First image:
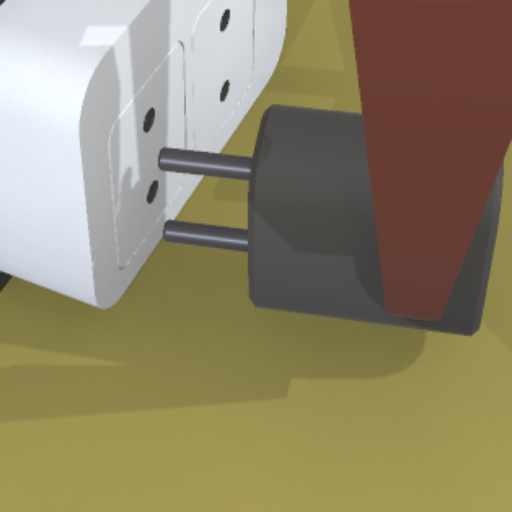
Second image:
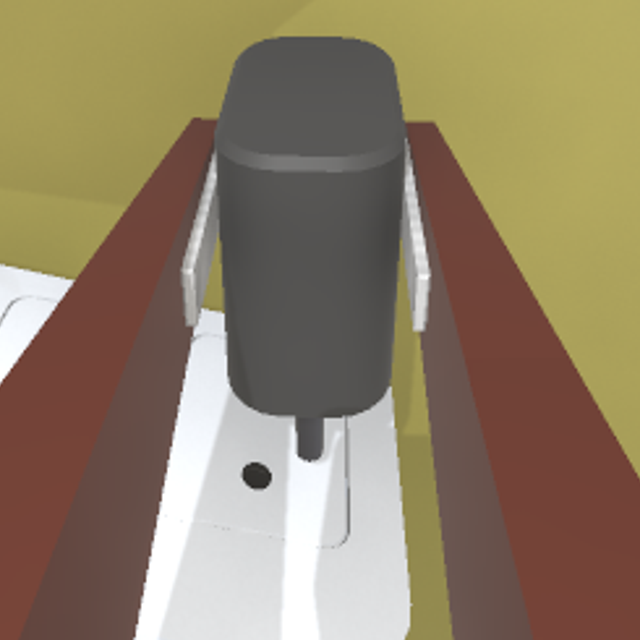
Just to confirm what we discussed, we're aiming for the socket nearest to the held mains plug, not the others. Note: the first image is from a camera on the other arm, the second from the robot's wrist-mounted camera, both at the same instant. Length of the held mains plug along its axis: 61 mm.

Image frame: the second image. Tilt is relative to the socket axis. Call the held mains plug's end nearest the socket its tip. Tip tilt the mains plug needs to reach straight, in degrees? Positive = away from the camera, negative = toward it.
-4°

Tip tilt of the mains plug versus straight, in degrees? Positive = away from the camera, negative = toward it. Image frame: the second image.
+4°

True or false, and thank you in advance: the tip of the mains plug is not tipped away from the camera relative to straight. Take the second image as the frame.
False

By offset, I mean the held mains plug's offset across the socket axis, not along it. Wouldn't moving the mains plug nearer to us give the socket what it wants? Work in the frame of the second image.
Yes

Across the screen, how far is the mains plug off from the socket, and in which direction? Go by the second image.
6.8 mm to the right

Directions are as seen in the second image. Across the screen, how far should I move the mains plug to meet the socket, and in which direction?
6.8 mm to the left

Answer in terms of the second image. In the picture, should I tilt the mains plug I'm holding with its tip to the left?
Yes

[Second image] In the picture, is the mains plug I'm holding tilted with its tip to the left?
No
